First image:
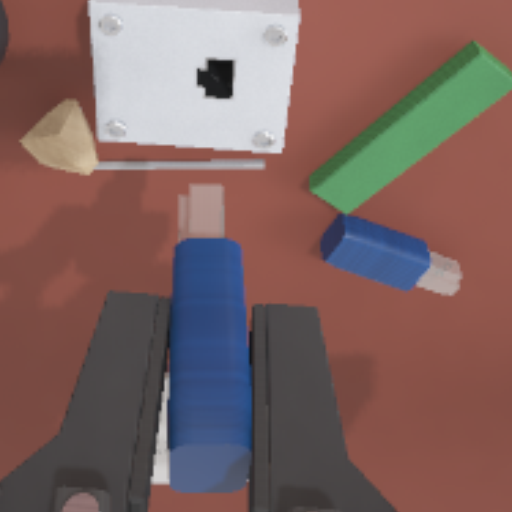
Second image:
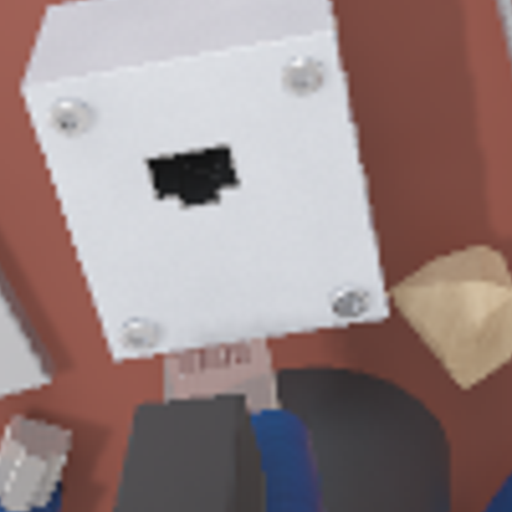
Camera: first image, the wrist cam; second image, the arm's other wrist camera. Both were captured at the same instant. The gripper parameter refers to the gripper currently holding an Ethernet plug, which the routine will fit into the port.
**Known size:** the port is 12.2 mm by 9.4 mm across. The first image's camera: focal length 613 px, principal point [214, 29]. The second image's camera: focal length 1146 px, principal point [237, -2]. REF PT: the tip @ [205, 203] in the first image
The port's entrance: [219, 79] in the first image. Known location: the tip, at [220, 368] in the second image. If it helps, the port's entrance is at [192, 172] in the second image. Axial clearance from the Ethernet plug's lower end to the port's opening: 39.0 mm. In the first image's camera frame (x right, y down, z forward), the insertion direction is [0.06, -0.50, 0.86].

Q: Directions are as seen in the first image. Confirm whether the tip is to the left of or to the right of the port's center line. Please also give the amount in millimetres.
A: left, 0.6 mm
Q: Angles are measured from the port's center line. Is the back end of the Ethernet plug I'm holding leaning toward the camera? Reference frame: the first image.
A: No.
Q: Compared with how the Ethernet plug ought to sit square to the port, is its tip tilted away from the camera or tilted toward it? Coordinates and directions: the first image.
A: Toward it
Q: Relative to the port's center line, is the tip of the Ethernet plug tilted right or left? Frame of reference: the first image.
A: left
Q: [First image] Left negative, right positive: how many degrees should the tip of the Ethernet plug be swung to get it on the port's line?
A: 5°
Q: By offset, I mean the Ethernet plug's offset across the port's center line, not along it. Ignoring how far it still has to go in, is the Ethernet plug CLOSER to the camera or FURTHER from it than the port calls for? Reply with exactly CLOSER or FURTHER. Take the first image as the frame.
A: FURTHER
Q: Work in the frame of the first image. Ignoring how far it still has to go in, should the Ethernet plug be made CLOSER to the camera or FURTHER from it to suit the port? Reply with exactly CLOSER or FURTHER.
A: CLOSER
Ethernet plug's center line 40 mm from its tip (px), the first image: [208, 407]
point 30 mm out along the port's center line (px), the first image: [212, 157]
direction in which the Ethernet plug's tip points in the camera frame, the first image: [-0.02, -0.56, 0.83]
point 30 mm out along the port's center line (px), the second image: [183, 315]
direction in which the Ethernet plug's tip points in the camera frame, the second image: [-0.05, -0.36, 0.93]
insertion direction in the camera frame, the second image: [0.00, -0.45, 0.89]
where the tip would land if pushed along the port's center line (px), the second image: [224, 171]
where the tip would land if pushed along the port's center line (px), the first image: [215, 93]
